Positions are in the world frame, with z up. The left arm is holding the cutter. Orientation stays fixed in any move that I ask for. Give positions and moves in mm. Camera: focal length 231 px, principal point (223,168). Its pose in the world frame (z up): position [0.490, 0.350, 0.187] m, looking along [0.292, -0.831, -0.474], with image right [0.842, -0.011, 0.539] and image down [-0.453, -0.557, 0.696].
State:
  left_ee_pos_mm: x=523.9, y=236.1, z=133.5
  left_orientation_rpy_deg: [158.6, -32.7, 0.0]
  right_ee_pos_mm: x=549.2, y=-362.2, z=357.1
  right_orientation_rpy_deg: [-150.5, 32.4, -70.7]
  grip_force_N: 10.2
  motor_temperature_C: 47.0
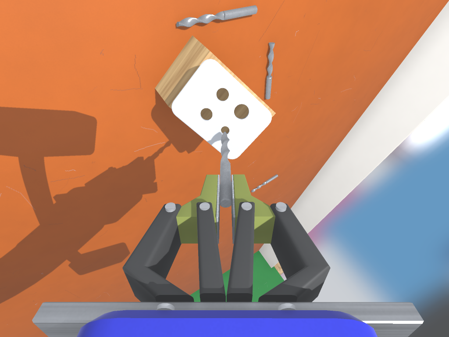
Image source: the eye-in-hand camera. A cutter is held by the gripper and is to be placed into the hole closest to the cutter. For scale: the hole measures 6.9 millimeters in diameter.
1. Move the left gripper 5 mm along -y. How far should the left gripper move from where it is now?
x=0.0, y=-5.0, z=0.0

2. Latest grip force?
10.2 N
